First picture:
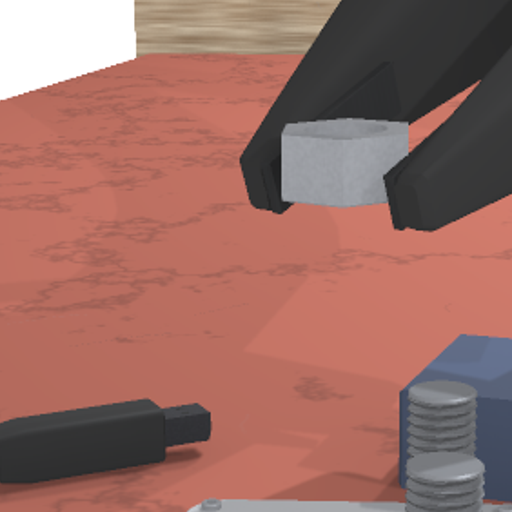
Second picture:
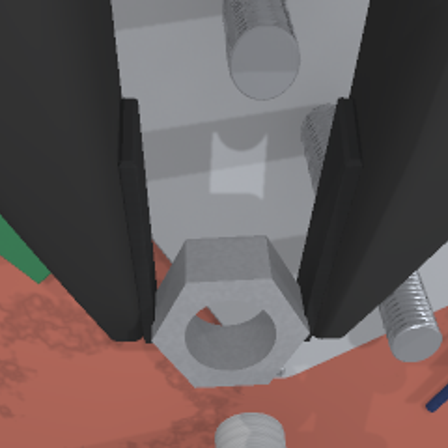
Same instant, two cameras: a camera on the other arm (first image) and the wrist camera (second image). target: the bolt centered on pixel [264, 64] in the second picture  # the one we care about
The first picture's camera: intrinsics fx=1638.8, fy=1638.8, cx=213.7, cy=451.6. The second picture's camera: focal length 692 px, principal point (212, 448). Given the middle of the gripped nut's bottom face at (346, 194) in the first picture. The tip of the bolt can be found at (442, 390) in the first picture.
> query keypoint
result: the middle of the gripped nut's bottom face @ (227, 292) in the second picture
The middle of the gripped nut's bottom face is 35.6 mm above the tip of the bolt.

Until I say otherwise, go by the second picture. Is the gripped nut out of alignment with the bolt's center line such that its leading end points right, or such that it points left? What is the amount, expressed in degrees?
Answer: 0°
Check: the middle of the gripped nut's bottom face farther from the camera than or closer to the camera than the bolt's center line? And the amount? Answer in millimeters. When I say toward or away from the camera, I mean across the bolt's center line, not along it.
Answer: 16.8 mm farther
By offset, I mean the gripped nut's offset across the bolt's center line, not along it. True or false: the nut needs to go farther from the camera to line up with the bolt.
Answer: False
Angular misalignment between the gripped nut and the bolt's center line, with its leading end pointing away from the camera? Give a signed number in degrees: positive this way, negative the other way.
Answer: 0
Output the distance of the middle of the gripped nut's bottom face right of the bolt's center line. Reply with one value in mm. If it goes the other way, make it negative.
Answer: -9.8
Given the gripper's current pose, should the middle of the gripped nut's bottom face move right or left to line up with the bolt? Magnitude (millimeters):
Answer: 9.8 mm right
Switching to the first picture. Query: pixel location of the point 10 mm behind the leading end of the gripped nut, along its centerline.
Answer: (346, 130)
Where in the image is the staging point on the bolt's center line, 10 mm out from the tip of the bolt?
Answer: (443, 333)
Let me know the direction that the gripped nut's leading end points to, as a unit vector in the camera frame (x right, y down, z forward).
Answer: [0.03, 0.94, 0.34]
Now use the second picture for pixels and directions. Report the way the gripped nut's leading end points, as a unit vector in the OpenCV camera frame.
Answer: [-0.03, -0.77, 0.64]
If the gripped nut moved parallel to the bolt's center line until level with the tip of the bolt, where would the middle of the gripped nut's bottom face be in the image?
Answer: (219, 170)
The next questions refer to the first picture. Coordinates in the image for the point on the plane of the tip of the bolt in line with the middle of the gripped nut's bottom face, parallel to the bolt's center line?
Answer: (346, 410)
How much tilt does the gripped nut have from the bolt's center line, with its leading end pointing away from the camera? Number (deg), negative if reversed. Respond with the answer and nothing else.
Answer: 0
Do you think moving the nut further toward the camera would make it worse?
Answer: Yes
